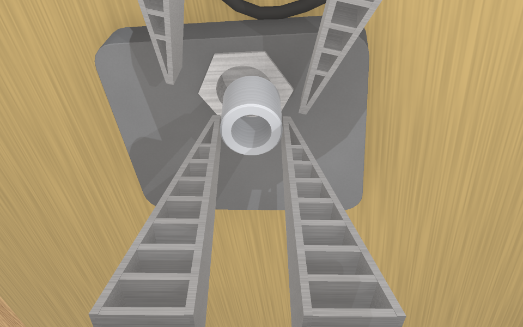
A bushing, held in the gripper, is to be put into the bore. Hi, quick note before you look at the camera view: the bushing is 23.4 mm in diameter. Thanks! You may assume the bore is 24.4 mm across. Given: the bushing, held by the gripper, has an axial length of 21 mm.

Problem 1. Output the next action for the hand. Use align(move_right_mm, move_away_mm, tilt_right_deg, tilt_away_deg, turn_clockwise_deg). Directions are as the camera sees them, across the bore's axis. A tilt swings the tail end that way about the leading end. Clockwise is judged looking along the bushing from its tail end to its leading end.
align(-3.7, 0.5, -7, 3, 0)
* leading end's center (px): [251, 101]
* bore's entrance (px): [245, 92]
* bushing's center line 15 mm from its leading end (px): [251, 122]
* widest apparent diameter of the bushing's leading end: 57 px
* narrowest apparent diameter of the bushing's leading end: 49 px
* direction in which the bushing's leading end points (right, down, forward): [-0.01, -0.63, 0.77]
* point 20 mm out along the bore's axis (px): [237, 119]
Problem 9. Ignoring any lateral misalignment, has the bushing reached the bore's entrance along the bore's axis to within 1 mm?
no
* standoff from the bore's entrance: 6.3 mm
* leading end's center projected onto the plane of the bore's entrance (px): [253, 93]
